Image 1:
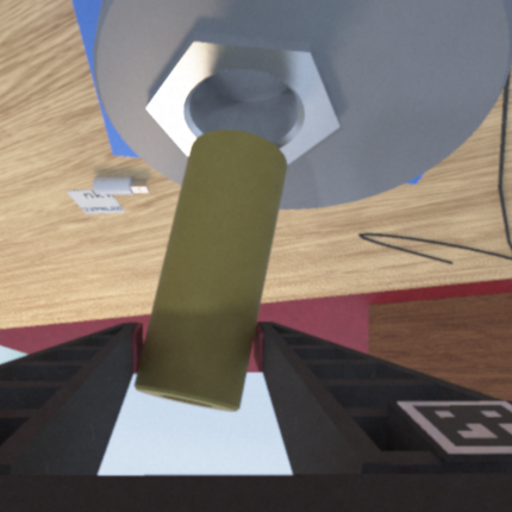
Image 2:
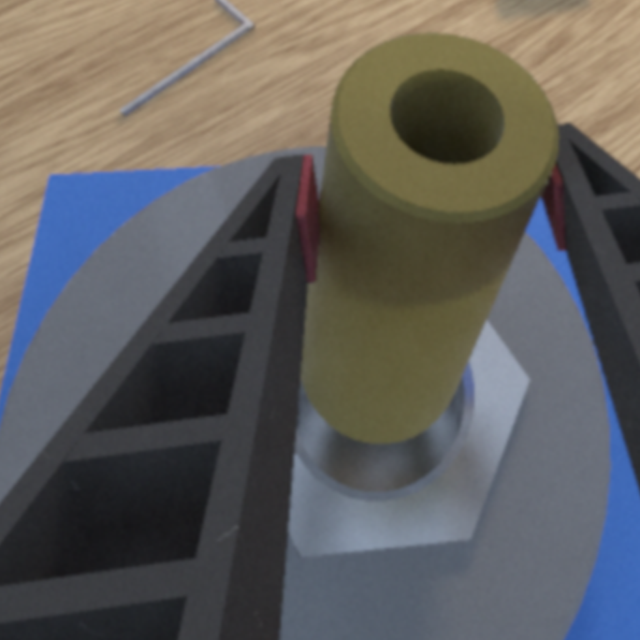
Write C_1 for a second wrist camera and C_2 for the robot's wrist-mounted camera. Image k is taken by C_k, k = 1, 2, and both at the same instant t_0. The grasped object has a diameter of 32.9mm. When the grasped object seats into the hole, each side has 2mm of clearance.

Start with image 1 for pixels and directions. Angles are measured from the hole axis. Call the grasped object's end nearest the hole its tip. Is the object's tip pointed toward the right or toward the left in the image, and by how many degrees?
Toward the right, 6.2°

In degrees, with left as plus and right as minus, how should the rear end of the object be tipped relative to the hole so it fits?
-6.2°

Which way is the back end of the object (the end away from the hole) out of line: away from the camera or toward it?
Away from the camera

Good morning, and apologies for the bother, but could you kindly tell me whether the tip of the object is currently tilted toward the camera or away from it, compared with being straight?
Toward

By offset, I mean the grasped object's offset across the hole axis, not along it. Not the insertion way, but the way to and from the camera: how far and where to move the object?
2.3 mm closer to the camera

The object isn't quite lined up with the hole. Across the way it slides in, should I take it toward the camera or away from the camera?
toward
